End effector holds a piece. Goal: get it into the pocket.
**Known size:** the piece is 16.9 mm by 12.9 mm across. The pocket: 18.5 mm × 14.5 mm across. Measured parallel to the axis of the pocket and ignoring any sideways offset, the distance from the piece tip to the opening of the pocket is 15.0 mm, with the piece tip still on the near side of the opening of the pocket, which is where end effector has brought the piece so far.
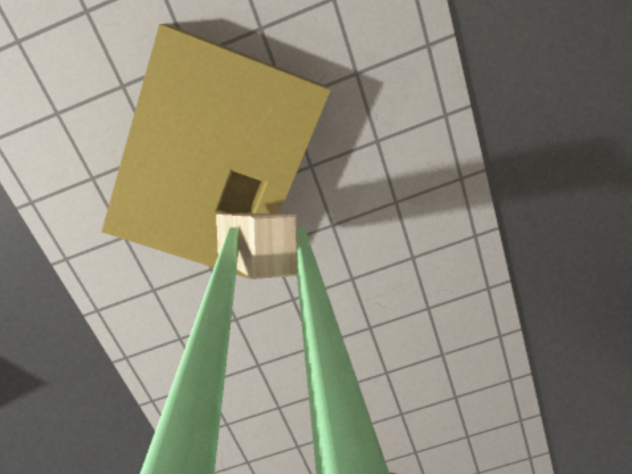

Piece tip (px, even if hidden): (233, 234)
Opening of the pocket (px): (241, 196)
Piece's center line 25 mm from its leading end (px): (245, 238)
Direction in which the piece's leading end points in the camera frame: [-0.23, -0.02, 0.97]
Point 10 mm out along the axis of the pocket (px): (240, 205)
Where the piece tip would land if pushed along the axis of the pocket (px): (234, 220)
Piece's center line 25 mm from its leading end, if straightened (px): (231, 263)
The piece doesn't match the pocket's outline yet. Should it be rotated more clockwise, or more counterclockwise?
It should be rotated more clockwise.
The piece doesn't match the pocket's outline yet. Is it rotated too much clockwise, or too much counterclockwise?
It's rotated too much counterclockwise.
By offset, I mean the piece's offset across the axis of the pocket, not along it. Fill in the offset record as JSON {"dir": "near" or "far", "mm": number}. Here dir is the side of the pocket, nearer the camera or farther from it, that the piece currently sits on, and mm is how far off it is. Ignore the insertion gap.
{"dir": "far", "mm": 10.8}
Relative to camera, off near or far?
Far
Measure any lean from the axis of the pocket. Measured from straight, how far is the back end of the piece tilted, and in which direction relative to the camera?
22°, toward the camera
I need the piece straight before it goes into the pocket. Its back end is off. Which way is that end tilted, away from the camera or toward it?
Toward the camera.
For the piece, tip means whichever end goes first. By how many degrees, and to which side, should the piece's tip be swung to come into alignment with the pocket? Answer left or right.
11 degrees, right
